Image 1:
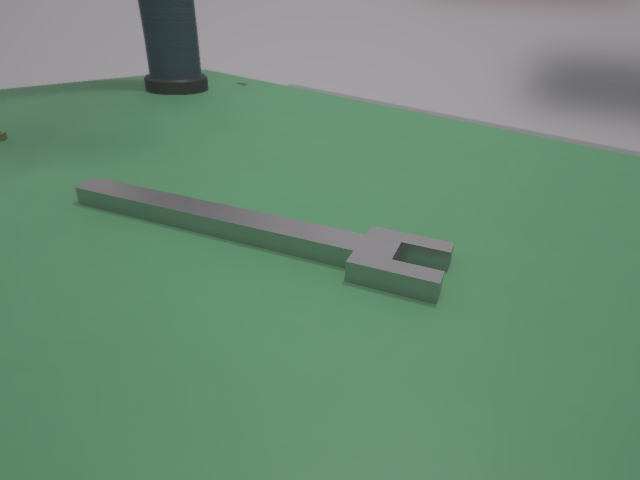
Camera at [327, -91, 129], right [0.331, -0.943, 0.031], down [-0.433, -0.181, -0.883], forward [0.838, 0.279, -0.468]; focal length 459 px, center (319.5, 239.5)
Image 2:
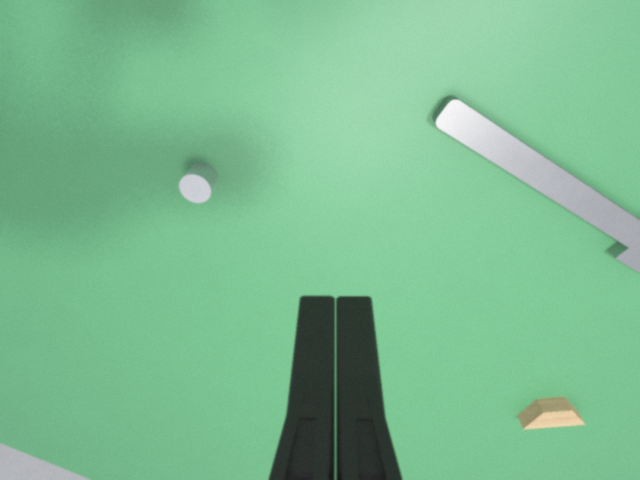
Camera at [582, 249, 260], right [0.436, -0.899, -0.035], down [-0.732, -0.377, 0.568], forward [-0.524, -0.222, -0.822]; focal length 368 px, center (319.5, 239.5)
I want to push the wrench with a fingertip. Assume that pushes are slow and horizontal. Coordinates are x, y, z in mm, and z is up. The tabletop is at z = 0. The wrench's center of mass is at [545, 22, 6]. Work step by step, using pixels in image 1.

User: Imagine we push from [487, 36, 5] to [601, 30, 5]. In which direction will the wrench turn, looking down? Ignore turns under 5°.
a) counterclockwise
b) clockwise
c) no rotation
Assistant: Center of mass: [256, 228]
Path: [176, 273] to [281, 195]
Looking along the push, its line passes 11 mm left of the center of mass.
Pushing on the left turns it clockwise.
Answer: b
